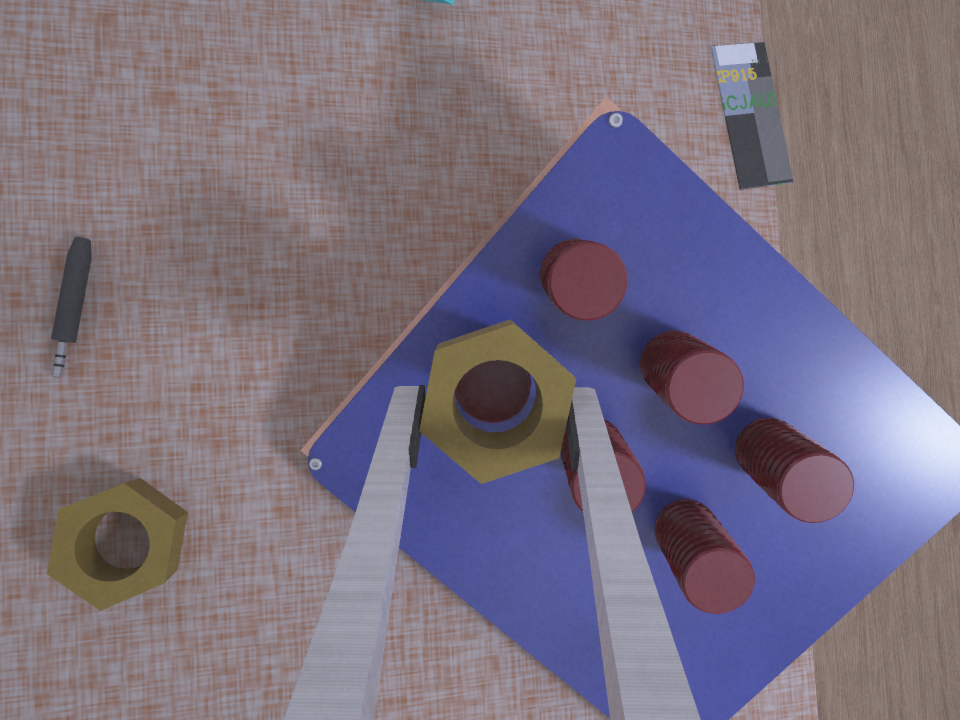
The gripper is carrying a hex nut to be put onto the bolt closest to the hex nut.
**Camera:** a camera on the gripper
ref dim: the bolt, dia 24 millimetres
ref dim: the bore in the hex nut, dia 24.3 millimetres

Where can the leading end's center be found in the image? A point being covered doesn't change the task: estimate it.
(495, 392)

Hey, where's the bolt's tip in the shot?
(492, 387)

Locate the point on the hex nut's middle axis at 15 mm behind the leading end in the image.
(496, 401)

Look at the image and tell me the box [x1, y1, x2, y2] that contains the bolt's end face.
[457, 351, 528, 421]

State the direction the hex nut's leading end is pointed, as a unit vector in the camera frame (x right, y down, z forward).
[-0.01, -0.12, 0.99]

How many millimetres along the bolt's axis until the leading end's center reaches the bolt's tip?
Can't tell exactly when looking along the axis: roughly 0 to 10 mm. A side view would help.

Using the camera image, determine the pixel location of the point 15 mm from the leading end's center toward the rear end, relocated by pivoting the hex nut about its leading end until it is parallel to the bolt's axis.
(495, 405)

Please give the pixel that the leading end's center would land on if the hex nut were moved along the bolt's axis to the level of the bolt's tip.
(495, 389)

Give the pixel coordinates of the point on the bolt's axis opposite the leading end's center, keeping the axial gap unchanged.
(492, 389)

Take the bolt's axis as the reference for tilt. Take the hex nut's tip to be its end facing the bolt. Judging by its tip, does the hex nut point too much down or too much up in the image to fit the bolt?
down

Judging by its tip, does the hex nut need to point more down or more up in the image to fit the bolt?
up
